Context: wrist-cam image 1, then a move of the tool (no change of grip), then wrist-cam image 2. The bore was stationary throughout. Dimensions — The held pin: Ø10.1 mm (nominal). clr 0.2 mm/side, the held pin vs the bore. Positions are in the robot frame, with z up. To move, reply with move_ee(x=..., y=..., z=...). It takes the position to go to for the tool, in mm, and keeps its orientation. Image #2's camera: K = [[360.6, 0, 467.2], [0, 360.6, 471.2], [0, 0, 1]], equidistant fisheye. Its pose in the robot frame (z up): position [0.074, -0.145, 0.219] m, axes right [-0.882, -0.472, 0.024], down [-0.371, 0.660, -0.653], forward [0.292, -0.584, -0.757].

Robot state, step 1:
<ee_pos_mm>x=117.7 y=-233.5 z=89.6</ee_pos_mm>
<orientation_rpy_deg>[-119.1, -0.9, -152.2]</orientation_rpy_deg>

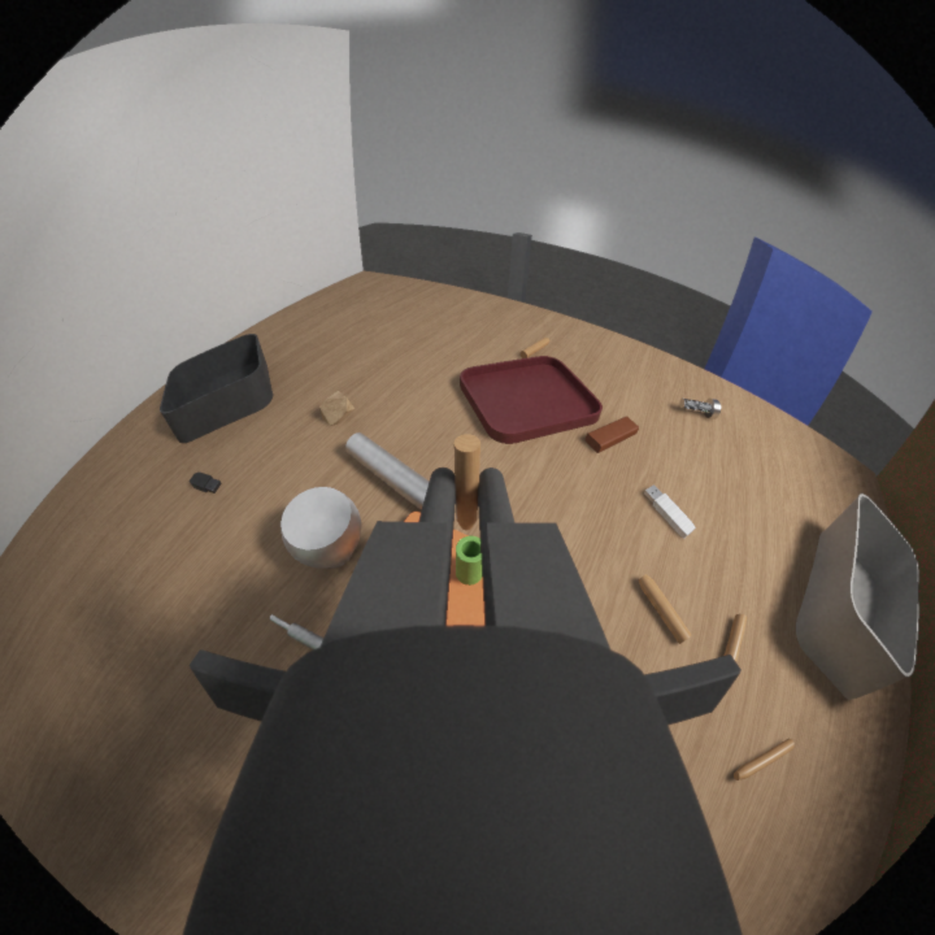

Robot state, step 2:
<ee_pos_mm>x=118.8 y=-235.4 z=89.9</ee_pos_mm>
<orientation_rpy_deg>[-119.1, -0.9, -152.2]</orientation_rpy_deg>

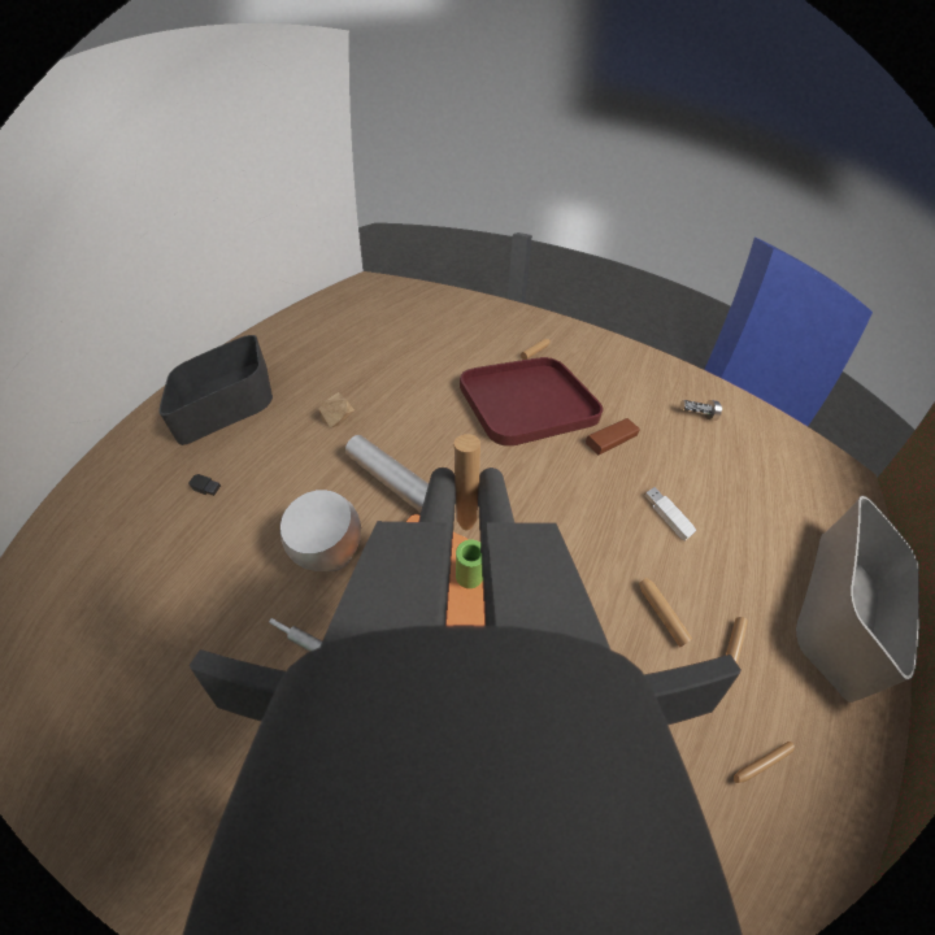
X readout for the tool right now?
118.8 mm
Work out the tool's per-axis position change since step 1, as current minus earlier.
x=1.1 y=-1.9 z=0.3
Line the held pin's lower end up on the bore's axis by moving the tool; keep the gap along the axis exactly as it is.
move_ee(x=114.7, y=-234.0, z=89.9)
